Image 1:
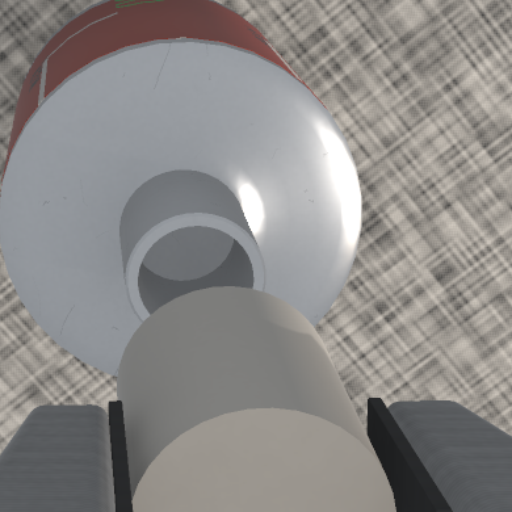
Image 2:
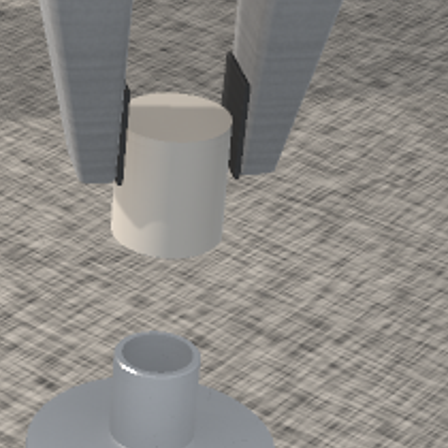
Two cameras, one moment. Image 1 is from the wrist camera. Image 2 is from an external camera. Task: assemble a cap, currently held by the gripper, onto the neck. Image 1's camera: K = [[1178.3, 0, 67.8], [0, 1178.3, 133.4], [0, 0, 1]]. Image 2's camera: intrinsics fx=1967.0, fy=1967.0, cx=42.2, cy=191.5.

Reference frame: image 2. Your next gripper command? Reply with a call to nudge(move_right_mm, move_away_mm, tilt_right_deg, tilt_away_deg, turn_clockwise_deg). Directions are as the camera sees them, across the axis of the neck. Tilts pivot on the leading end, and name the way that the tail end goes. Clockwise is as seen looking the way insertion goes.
nudge(0.0, 0.1, 0, 0, 0)
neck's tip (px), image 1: (195, 280)
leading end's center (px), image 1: (223, 384)
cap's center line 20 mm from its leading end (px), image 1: (253, 497)
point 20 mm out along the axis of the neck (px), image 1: (214, 352)
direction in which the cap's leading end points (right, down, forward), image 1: [0.00, -0.26, 0.96]
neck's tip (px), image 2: (157, 353)
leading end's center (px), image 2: (166, 232)
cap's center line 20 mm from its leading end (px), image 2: (173, 138)
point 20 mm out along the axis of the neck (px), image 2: (163, 266)
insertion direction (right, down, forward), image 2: [-0.03, 0.88, 0.47]
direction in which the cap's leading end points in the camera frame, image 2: [-0.03, 0.88, 0.47]
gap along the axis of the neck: 27.6 mm
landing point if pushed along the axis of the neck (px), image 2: (157, 353)
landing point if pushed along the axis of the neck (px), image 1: (195, 279)
